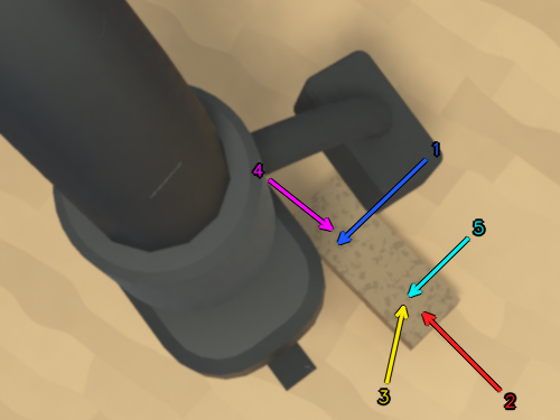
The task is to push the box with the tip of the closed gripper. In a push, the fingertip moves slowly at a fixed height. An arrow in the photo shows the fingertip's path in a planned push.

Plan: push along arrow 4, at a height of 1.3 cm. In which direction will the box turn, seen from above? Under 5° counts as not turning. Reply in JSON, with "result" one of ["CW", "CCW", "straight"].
{"result": "straight"}
